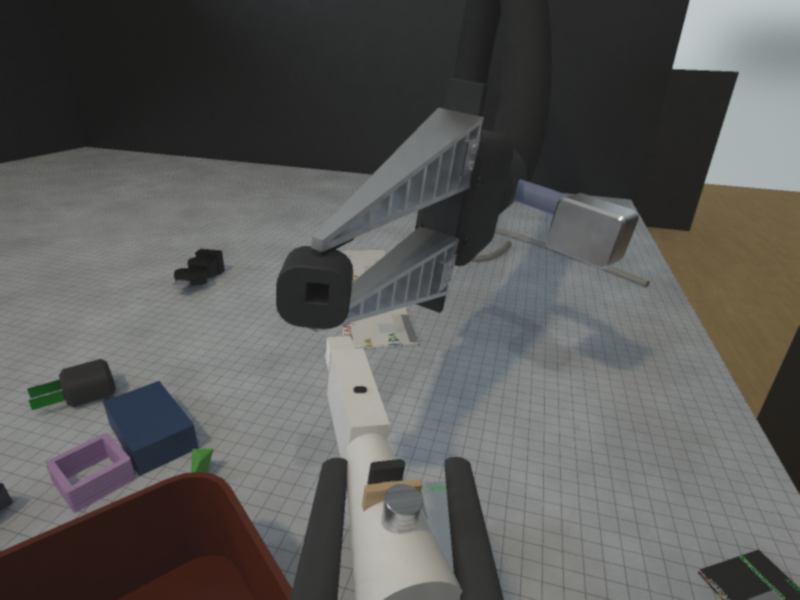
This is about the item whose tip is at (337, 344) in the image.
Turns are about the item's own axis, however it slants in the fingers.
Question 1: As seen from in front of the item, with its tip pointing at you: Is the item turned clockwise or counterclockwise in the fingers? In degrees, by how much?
counterclockwise, 8 deg
